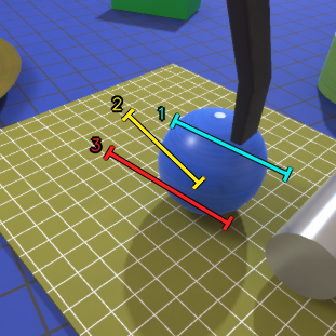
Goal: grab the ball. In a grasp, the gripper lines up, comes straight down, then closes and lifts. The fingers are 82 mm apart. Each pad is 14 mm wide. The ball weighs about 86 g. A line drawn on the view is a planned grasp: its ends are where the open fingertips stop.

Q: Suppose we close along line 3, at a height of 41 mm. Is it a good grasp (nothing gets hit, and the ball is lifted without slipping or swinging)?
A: No
